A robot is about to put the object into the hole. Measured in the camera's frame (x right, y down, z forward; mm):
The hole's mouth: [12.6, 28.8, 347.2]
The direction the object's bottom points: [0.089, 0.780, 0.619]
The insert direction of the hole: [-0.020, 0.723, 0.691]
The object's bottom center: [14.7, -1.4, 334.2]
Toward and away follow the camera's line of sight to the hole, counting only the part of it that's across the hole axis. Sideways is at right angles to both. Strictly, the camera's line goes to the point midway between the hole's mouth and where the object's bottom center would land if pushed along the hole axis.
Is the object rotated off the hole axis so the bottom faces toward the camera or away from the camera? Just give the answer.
Toward
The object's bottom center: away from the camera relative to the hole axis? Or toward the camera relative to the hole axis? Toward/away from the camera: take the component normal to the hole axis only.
Away
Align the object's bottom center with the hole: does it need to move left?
Yes
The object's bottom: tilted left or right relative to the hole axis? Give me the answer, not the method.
Right
